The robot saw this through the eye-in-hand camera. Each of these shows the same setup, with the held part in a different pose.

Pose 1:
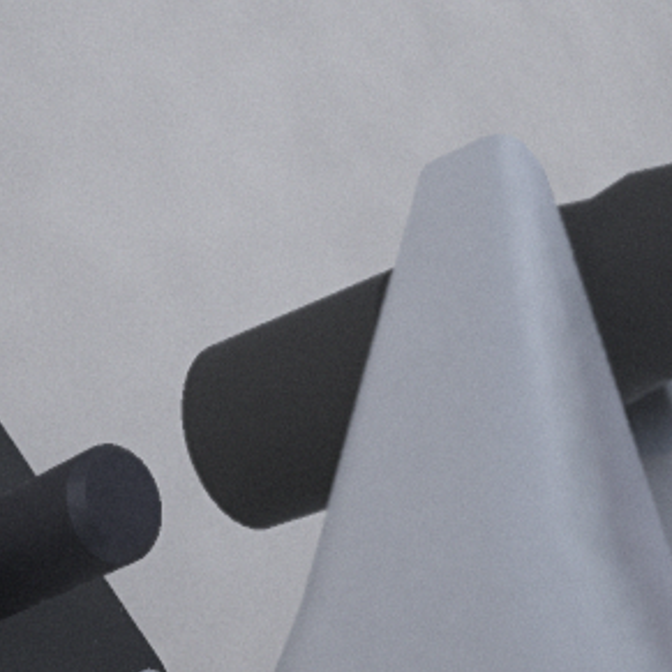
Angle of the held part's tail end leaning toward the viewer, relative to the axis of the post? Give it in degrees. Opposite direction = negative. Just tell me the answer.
-5
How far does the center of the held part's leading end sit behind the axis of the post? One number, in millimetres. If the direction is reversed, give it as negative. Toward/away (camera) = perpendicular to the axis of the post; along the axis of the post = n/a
-2.7
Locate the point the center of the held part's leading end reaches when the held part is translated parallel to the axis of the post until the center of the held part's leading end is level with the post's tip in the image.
(102, 501)

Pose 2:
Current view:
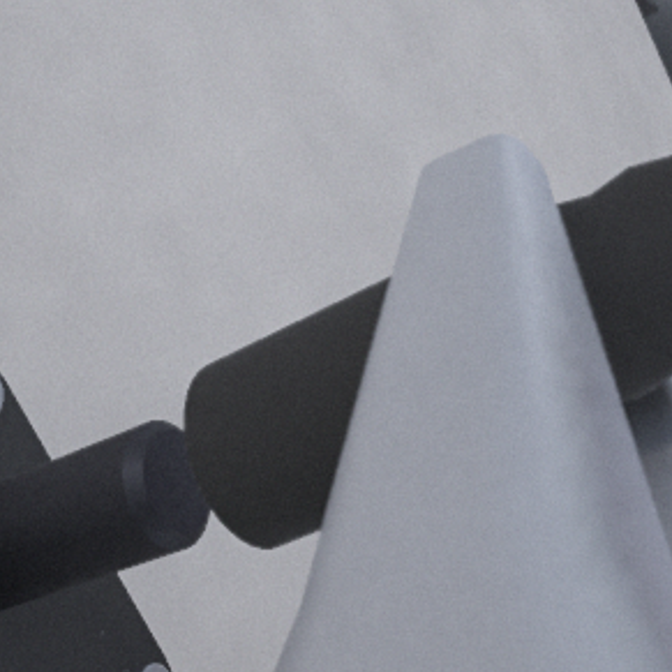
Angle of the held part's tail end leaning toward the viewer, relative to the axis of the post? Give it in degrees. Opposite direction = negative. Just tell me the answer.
-2
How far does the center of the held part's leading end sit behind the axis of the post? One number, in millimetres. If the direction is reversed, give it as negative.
-1.8
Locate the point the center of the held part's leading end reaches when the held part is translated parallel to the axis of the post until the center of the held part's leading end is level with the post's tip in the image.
(165, 482)

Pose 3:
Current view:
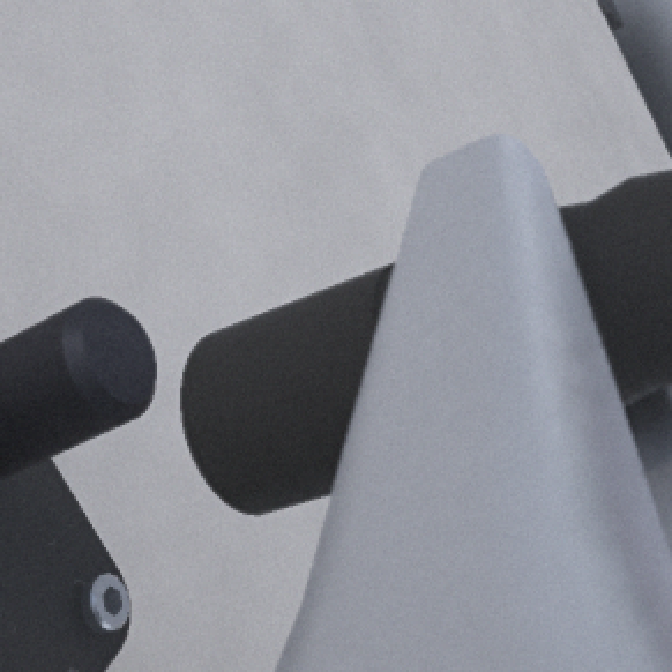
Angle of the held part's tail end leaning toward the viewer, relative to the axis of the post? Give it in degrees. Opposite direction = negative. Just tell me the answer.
3
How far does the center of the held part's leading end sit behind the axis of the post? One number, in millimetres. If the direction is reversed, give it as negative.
2.8
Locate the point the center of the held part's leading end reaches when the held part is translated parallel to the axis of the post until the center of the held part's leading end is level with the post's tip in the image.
(181, 446)
